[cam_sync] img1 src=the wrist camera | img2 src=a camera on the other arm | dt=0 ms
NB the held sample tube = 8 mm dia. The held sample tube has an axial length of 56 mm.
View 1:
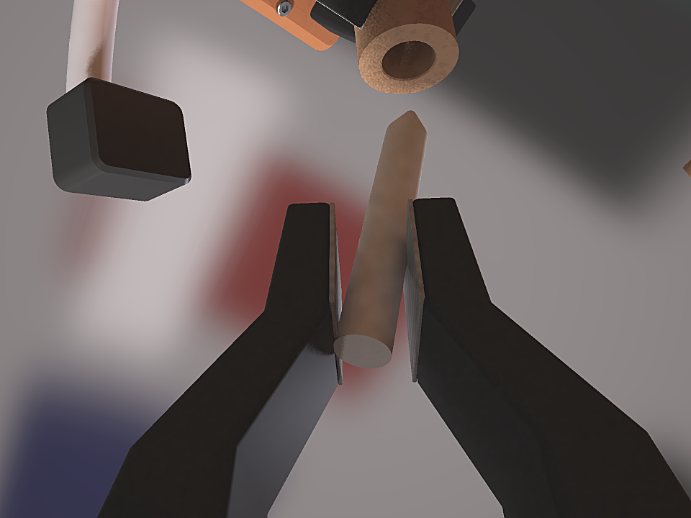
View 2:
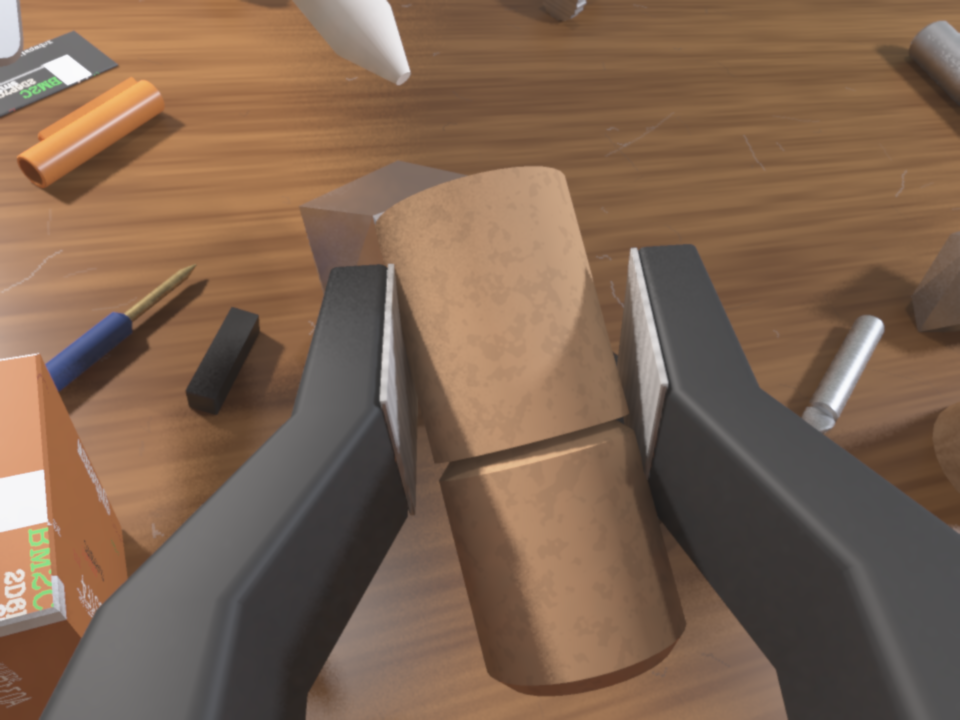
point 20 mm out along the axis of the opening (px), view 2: [425, 35]
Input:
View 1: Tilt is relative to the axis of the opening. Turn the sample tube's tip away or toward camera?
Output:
toward
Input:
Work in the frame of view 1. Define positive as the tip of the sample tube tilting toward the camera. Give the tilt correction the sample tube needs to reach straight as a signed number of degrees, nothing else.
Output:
22
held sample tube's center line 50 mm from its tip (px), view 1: [369, 314]
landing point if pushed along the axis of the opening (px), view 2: [438, 214]
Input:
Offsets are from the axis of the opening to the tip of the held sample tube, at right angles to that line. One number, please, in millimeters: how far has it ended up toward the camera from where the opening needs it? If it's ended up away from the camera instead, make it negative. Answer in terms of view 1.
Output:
+3.4 mm
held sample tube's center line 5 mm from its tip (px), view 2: [375, 44]
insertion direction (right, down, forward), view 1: [-0.09, -0.92, 0.38]
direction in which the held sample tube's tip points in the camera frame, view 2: [0.63, 0.77, -0.04]
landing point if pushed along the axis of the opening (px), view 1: [400, 51]
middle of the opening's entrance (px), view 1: [408, 61]
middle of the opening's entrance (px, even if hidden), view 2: [470, 205]
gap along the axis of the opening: 0.0160 m
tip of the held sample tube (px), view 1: [410, 114]
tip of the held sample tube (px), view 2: [403, 78]
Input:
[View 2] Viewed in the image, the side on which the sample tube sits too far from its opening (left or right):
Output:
Left
